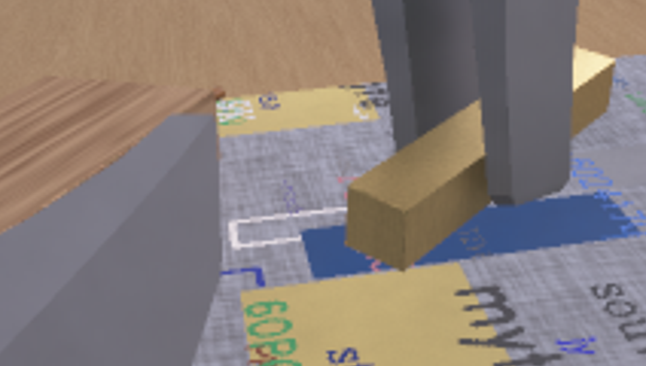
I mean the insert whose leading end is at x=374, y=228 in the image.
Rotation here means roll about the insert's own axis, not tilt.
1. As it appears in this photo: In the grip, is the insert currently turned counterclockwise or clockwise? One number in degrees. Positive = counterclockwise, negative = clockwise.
-19

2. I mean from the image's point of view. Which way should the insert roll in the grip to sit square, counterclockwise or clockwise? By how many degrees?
Counterclockwise, 19°

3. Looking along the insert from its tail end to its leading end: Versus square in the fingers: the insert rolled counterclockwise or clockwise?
Counterclockwise

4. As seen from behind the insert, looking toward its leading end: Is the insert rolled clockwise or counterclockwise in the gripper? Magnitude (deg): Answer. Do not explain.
Counterclockwise, 19°
